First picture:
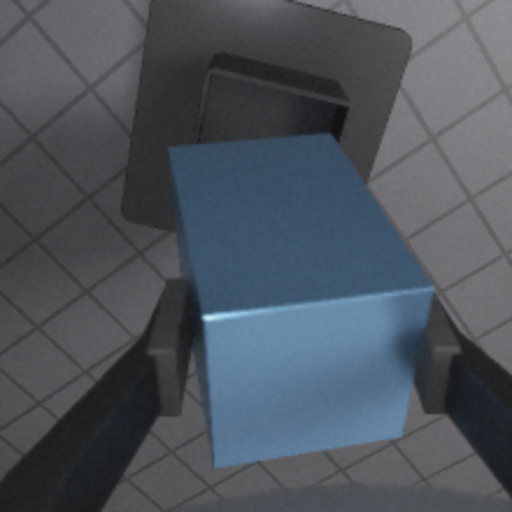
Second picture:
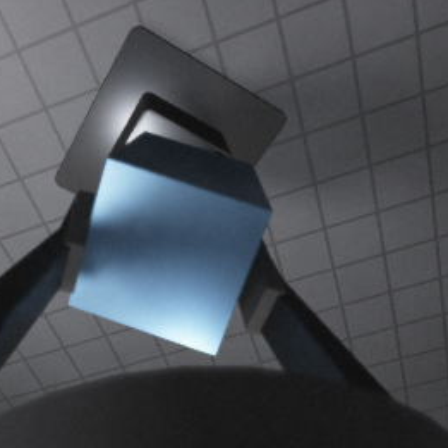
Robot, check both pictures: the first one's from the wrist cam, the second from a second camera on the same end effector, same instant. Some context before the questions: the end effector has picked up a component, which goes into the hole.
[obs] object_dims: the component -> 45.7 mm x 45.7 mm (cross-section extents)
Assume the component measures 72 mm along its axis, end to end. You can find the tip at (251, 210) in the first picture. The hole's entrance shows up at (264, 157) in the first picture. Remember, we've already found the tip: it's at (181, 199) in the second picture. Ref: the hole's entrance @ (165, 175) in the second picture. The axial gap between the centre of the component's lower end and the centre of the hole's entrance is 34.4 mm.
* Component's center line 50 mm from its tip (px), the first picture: (291, 318)
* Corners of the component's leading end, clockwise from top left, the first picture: (168, 146), (330, 132), (320, 263), (180, 279)
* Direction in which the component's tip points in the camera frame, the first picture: [-0.20, -0.61, 0.77]
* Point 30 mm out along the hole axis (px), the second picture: (168, 203)
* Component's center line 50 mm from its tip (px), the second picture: (170, 236)
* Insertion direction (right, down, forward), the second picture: [0.00, -0.48, 0.88]
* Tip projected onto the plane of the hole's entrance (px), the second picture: (176, 168)
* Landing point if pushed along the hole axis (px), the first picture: (253, 172)
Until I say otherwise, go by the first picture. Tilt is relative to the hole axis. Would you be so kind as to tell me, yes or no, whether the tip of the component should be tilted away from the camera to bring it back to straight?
Yes
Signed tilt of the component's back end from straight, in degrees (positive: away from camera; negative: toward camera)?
+9°
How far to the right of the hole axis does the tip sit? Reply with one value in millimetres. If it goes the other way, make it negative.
-3.7
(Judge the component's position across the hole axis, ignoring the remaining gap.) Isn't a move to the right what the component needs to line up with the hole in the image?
Yes
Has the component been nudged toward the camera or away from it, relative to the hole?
Away from it
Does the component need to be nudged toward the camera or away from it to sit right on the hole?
Toward it
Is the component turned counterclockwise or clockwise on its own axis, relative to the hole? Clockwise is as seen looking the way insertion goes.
Counterclockwise
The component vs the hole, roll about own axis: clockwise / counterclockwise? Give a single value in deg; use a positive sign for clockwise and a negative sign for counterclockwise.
-14
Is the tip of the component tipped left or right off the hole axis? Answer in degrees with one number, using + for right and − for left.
-12
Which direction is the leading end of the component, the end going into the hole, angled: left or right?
left
